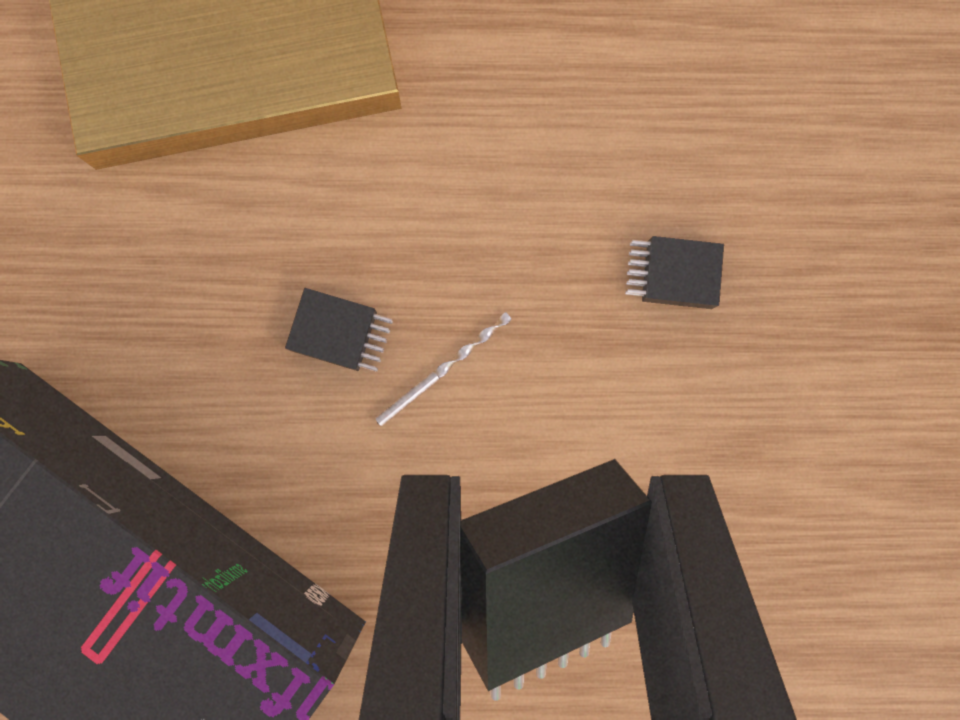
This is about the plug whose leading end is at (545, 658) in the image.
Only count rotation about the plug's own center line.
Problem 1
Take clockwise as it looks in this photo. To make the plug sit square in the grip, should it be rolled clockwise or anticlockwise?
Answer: clockwise

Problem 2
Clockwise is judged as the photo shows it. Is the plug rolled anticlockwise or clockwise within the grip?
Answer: anticlockwise
